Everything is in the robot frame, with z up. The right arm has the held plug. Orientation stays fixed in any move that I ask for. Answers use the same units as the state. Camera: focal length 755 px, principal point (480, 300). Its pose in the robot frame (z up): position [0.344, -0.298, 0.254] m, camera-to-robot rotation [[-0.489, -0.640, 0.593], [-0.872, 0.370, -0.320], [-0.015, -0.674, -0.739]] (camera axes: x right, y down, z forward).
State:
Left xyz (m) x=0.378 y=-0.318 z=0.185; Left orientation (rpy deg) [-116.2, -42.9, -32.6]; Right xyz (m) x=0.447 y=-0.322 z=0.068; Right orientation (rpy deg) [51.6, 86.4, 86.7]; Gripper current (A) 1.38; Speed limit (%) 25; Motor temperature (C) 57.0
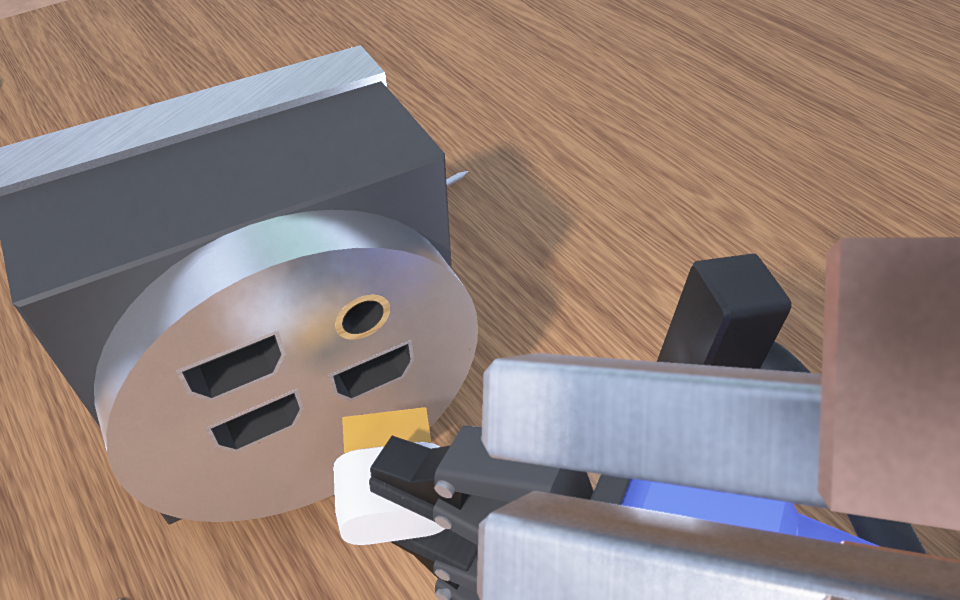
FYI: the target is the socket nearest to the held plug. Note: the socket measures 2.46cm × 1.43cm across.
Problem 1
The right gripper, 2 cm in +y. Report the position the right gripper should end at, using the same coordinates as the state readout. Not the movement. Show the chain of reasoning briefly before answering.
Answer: Now at x=0.447 y=-0.322 z=0.068
Move by x=0.000 y=0.020 z=0.000
x: 0.447 + 0.000 = 0.447
y: -0.322 + 0.020 = -0.302
z: 0.068 + 0.000 = 0.068
So: x=0.447 y=-0.302 z=0.068

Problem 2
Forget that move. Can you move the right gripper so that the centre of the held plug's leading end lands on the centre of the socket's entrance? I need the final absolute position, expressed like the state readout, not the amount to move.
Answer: x=0.465 y=-0.326 z=0.070
